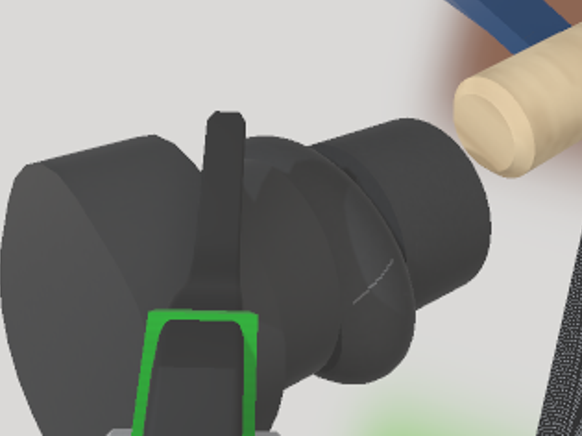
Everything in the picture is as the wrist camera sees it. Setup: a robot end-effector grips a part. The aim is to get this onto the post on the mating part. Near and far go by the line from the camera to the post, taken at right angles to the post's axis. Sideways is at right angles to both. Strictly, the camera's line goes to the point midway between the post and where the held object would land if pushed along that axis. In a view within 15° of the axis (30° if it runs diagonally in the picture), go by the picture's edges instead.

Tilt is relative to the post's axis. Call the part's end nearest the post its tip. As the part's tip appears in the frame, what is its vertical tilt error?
Tip tilted down

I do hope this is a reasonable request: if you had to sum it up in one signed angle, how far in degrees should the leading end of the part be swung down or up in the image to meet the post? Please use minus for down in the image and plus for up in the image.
+6°

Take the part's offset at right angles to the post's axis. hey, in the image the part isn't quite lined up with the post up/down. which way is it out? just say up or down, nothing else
down

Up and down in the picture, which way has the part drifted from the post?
Down

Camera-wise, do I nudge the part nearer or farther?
nearer

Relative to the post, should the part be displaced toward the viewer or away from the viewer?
Toward the viewer

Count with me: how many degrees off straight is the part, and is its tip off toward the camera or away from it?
13 degrees, away from the camera.

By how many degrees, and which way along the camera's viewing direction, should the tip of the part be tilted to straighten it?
13° toward the camera

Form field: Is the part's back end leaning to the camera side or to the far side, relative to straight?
The back end leans 13° to the camera side.
